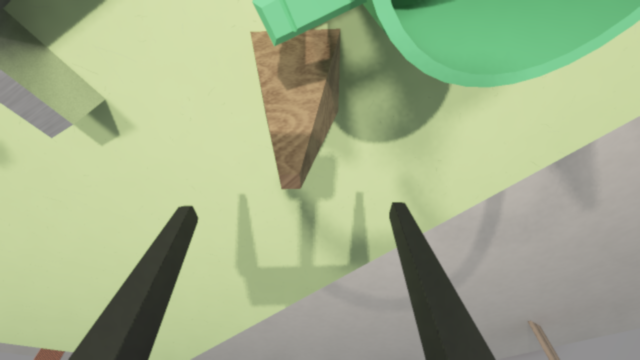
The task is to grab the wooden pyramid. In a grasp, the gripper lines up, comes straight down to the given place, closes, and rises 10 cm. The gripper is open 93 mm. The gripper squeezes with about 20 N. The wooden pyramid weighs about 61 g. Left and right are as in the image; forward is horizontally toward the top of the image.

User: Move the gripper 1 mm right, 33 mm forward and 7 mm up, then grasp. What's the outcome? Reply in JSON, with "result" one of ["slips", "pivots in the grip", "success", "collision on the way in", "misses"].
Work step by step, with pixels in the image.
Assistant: Open fingertips: [162, 167] and [412, 163]
Their height above the table: 92 mm
Way in: clear.
The fingers overlap it by 6 mm from their tips.
Width at the pads: 9 mm
Once gripped, the pads press on it about 15° from head-on.
Weight: about 61 g
Center of mass: [297, 95], 2 mm horizontally from the middle of where it's gripped
The pads can hold that.
Answer: {"result": "success"}
